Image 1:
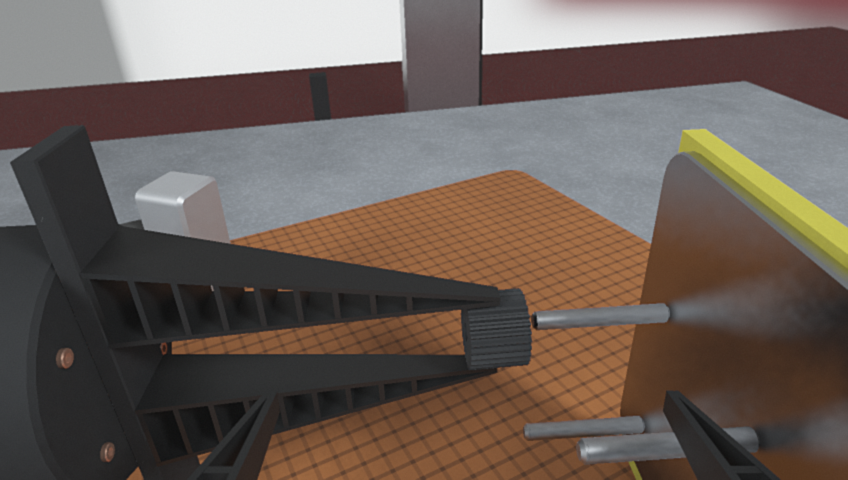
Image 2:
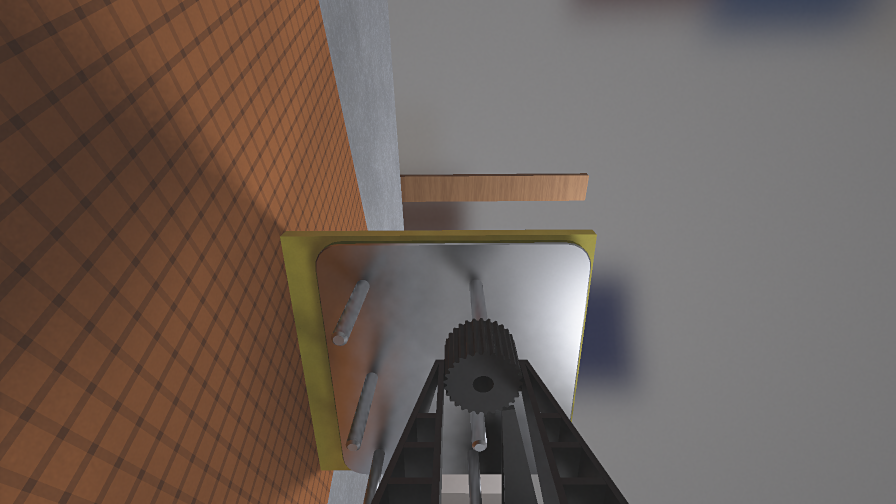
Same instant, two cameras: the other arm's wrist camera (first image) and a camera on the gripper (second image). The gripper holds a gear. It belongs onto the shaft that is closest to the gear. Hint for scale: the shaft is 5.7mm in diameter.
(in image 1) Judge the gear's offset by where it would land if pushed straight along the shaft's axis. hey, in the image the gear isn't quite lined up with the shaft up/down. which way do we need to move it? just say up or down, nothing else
up

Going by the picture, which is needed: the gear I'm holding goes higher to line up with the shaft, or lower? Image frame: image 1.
higher

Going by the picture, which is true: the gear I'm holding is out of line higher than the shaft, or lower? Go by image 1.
lower
